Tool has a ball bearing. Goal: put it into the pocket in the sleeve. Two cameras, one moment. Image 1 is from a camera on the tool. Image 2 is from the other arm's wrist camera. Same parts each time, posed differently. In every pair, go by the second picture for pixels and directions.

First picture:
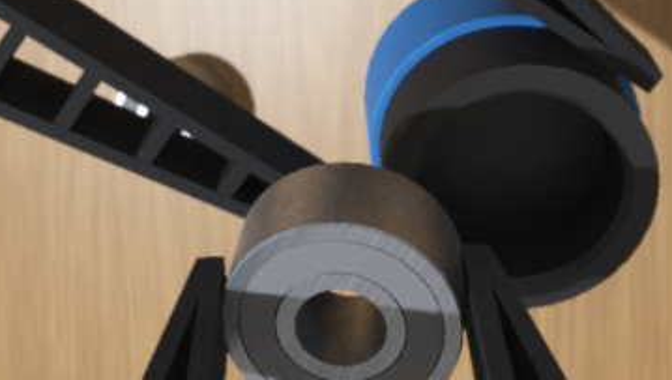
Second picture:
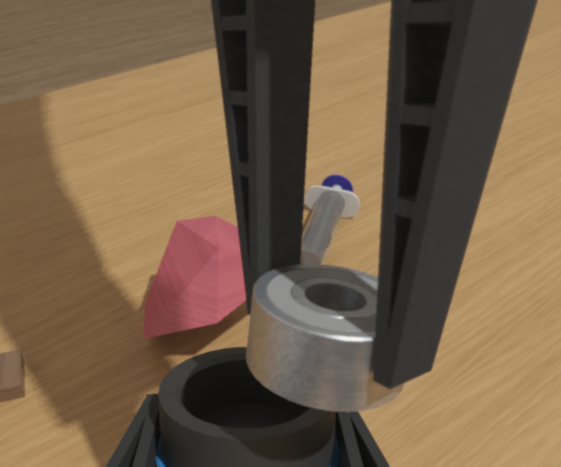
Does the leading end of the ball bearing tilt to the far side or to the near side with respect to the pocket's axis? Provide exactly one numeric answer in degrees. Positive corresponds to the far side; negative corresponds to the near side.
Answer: 3
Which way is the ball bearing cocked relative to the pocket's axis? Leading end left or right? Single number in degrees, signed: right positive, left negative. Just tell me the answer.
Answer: -6
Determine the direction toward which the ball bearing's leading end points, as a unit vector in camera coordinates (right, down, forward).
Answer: [-0.10, 0.93, 0.35]

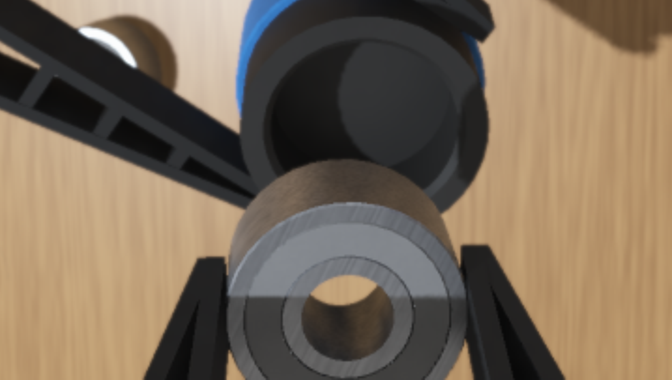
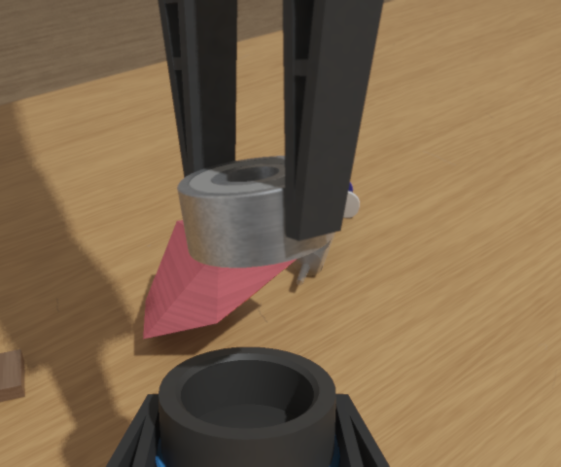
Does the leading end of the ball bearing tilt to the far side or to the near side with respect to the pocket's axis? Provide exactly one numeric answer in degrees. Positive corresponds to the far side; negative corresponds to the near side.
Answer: 3
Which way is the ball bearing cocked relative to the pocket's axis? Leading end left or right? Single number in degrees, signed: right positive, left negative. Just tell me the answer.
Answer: 7
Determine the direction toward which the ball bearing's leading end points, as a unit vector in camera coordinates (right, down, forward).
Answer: [0.14, 0.94, 0.32]

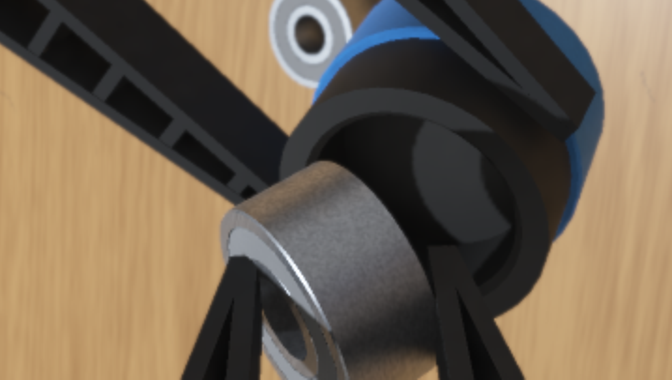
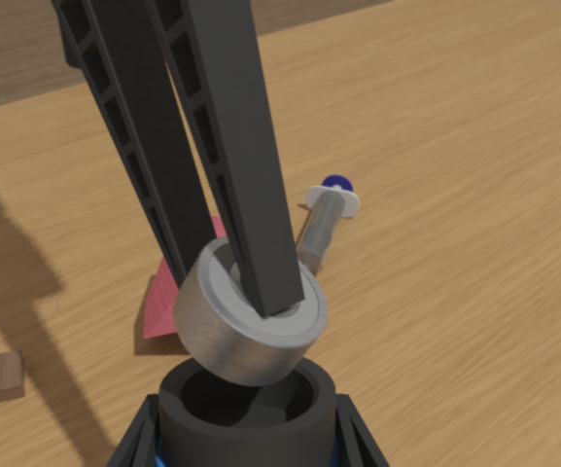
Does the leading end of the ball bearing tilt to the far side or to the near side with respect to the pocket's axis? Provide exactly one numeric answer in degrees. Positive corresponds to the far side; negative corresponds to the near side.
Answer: 25
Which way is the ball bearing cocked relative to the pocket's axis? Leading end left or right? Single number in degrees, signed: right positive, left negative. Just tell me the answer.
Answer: -25
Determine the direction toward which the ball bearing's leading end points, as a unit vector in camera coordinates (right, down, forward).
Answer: [-0.42, 0.69, 0.59]

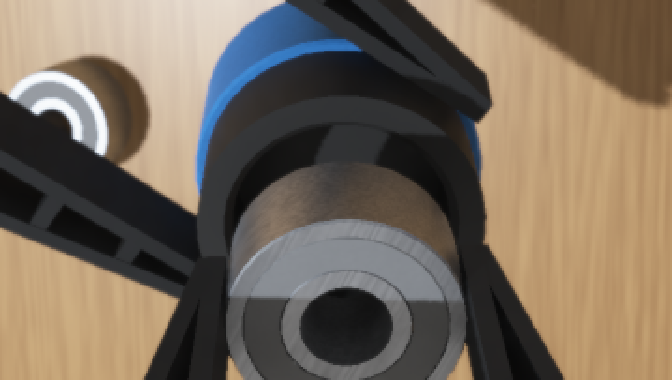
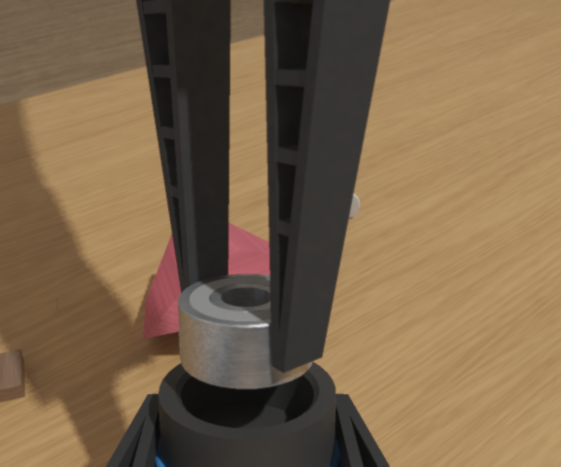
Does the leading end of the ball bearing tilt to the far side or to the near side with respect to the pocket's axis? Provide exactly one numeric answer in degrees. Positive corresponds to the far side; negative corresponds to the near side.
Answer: 0
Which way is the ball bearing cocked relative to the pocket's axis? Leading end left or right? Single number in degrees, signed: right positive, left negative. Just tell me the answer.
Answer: 0
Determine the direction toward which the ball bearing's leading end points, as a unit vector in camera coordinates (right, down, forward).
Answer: [0.01, 0.96, 0.28]

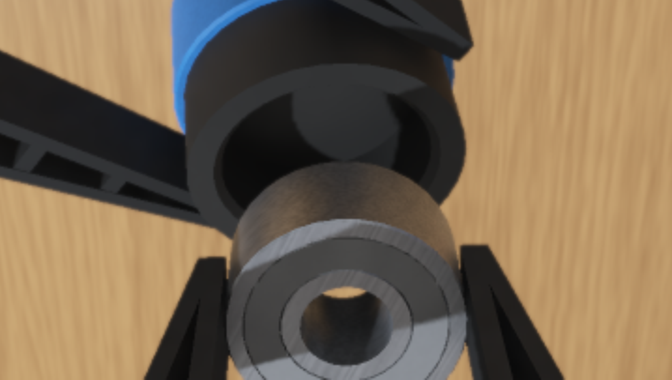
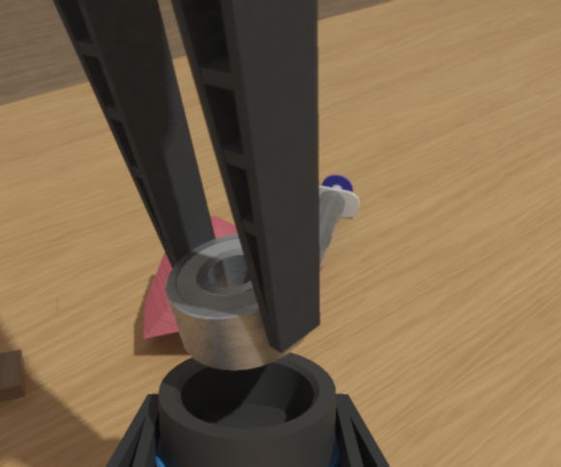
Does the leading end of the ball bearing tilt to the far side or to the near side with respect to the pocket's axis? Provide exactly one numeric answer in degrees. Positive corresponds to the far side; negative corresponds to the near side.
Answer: 16
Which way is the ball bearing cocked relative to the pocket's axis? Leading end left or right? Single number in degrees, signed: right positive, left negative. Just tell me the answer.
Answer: 11
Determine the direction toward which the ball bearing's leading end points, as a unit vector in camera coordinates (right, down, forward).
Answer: [0.20, 0.83, 0.52]
